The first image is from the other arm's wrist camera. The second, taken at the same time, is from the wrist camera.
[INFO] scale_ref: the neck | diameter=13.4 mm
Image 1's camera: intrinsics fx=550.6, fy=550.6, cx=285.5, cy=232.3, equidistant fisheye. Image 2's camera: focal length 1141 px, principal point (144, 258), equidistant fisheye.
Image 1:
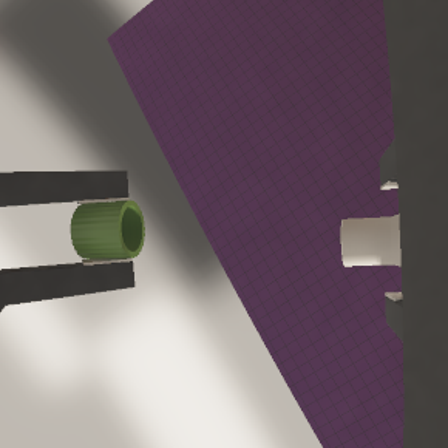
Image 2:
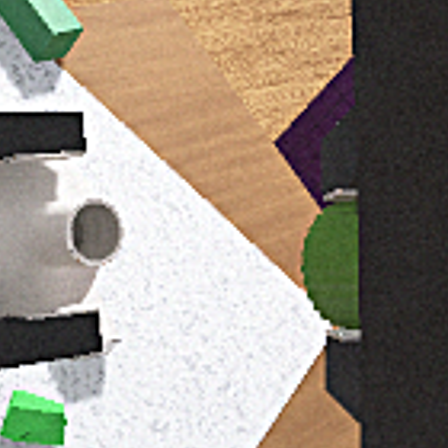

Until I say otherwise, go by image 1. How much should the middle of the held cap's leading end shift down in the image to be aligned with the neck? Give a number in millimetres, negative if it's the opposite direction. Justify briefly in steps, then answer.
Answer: Leading end at (132, 228), neck at (343, 242)
Gap along the axis ≈ 65.6 mm
Pushed straight on, it lands at (342, 218)
Its miss has a component of 24.5 px up in the image
Scale that way ≈ 3.53 px/mm
Offset = 24.5 / 3.53 = 6.9 mm
So: +6.9
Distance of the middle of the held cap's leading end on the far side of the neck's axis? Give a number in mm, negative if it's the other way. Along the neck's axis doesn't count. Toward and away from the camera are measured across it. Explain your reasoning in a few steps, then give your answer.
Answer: Image 1: leading end at (132, 228), neck at (343, 242)
Image 2: leading end at (347, 264), neck at (95, 231)
Let g be the gap along the axis, d the offset away from image 1's camera, and s the offset downward in image 1
s ≈ -6.9 mm
In image 1 it looks 65.4 mm out along the axis: 0.99 g - 0.1 d = 65.4
In image 2 it looks 35.5 mm out along the axis: 0.54 g + 0.84 d = 35.5
Solving: g = 66.0 mm, d = -0.2 mm
So: -0.2
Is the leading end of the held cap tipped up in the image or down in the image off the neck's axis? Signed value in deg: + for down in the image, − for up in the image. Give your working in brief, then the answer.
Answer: Leading end at (132, 228)
10 mm back along its center line: (105, 230)
If it were straight, that would be at (105, 230)
The difference has a component of 0.0 px down in the image
At about 3.11 px/mm, that's 0.0 / 3.11 = 0.0 mm
Its back end leans asin(0.0 / 10) = 0° that way
So: 0
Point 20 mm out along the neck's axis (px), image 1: (274, 245)
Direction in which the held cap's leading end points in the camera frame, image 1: [0.98, -0.04, -0.20]
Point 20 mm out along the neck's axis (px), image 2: (158, 227)
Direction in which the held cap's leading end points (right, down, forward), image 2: [-0.58, 0.02, 0.82]
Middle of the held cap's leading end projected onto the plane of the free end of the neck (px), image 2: (96, 268)
